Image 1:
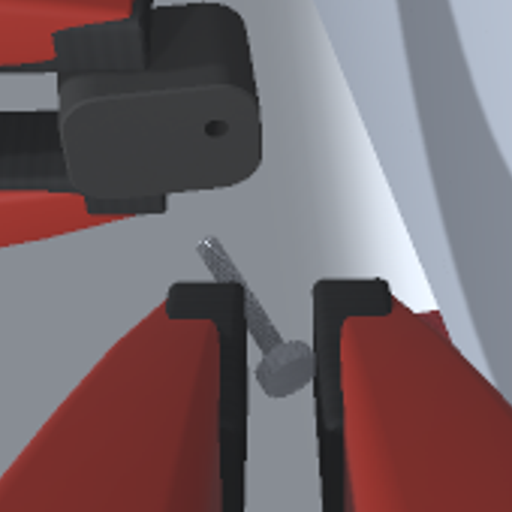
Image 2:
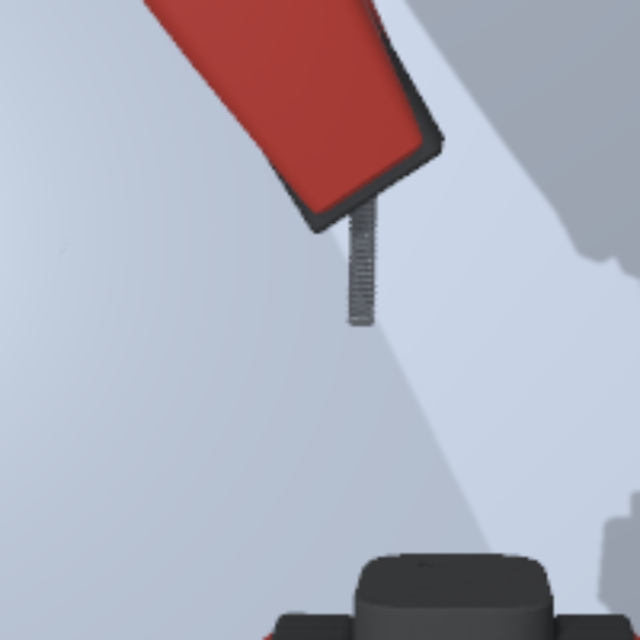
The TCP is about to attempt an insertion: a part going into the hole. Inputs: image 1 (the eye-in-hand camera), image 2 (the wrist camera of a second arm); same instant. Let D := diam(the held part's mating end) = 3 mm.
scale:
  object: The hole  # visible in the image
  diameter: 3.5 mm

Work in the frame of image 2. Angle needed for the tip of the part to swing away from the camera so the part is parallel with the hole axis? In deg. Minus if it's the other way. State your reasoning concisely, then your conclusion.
If it were straight, the part would be seen about 88° from end-on
It's seen about 108° from end-on
Its tail end leans 108 - 88 = 20° away from the camera, so its tip points toward the camera
So: 20
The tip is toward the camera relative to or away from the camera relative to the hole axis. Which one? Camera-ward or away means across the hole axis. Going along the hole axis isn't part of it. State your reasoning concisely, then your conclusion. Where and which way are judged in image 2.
Image 2: tip at (361, 323), hole at (432, 564)
Image 1: tip at (206, 243), hole at (216, 128)
Let g be the gap along the axis, d the offset away from image 2's camera, and s the offset to the right in image 2
s ≈ -7.6 mm
In image 2 it looks 25.5 mm out along the axis: 0.98 g + 0.21 d + 0.01 s = 25.5
In image 1 it looks -3.2 mm across the axis (right is positive): 1.0 d - 0.01 s = -3.2
Solving: g = 26.8 mm, d = -3.3 mm
So: Toward
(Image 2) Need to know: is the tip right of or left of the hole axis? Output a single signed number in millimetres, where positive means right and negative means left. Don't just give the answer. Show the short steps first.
Tip at (361, 323), hole at (432, 564)
Gap along the axis ≈ 26.8 mm
Pushed straight in, it lands at (365, 570)
Its miss has a component of 67.1 px left
Scale that way ≈ 8.82 px/mm
Offset = 67.1 / 8.82 = 7.6 mm
So: -7.6
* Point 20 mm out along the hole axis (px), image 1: (232, 237)
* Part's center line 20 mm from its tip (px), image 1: (283, 362)
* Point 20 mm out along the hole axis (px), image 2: (432, 385)
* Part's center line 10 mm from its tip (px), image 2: (362, 230)
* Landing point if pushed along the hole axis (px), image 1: (187, 92)
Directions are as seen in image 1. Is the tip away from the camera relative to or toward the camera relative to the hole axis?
Toward
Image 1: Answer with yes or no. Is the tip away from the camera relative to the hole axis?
No
